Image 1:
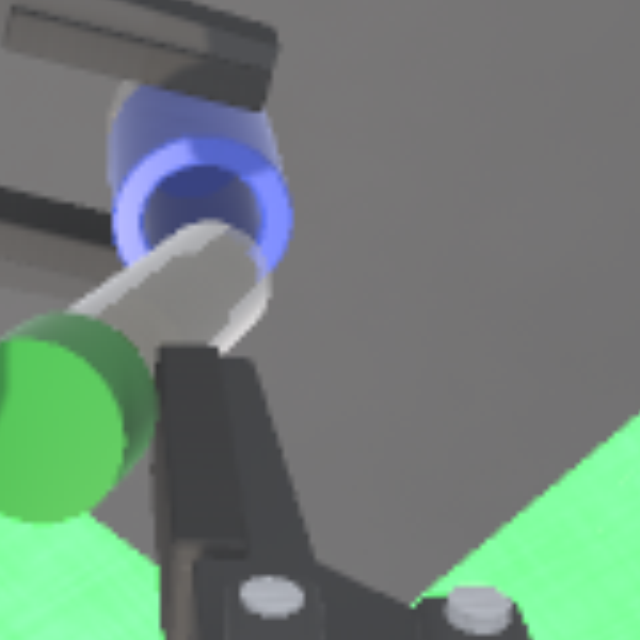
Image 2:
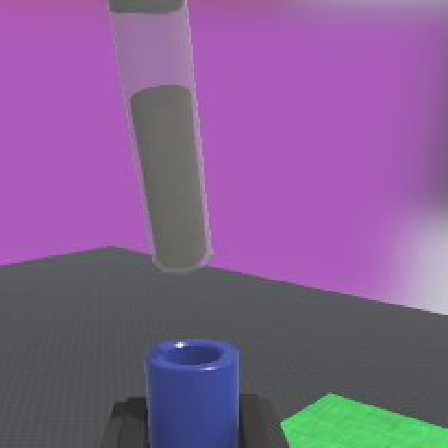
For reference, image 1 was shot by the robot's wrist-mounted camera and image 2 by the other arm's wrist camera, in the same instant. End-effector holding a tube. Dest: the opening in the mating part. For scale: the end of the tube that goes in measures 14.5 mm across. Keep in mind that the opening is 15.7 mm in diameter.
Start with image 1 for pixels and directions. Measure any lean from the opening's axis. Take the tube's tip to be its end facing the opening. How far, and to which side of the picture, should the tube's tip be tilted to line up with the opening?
16° to the left
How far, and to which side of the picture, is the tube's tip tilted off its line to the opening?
16° to the right
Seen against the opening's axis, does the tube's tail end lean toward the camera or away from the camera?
toward
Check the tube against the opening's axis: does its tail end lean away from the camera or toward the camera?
toward
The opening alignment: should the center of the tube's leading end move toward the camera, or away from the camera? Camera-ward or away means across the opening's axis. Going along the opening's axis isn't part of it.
away
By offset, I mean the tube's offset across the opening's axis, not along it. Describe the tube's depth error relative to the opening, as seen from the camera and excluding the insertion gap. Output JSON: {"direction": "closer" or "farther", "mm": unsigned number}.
{"direction": "closer", "mm": 1.9}
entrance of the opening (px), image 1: (202,221)
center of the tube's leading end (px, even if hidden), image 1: (214,278)
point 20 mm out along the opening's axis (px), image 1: (211,279)
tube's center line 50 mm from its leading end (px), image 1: (91,382)
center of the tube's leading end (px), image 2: (182,258)
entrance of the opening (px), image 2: (191,353)
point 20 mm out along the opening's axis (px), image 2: (190,275)
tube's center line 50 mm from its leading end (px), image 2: (150,27)
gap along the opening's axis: 2.42 cm
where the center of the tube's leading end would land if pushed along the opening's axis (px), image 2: (184,353)
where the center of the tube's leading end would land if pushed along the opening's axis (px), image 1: (202,208)
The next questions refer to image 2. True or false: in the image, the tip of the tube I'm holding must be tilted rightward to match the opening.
False
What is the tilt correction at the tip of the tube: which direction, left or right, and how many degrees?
Left, 5°
